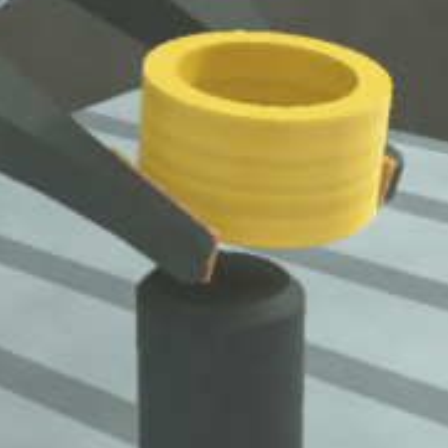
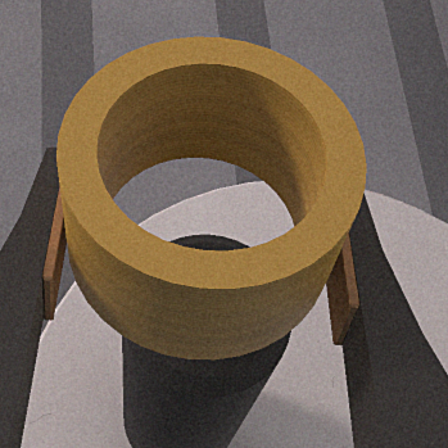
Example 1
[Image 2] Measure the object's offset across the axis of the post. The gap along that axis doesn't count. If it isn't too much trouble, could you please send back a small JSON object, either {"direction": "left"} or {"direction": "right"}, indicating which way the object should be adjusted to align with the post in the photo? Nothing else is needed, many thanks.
{"direction": "right"}

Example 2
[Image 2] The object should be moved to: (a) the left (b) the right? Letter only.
b

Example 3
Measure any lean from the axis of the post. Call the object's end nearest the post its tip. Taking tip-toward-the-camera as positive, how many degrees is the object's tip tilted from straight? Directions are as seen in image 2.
6 degrees

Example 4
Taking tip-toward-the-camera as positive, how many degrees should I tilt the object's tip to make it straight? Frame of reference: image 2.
-6 degrees

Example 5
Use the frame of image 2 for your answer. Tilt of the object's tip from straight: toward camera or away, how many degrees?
Toward, 6°

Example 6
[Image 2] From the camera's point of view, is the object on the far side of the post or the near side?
The far side

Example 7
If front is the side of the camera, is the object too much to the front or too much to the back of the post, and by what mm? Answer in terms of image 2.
Too much to the back, 4 mm.
